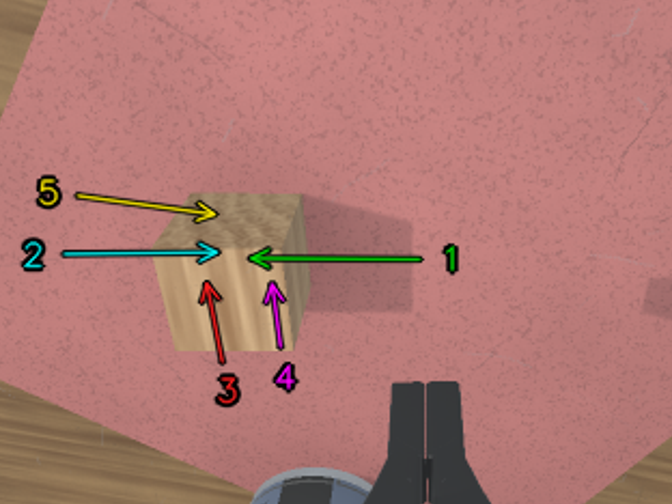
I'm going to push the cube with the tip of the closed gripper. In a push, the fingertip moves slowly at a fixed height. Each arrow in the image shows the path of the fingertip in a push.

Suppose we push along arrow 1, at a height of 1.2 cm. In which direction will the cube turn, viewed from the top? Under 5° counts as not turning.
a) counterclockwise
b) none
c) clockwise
b
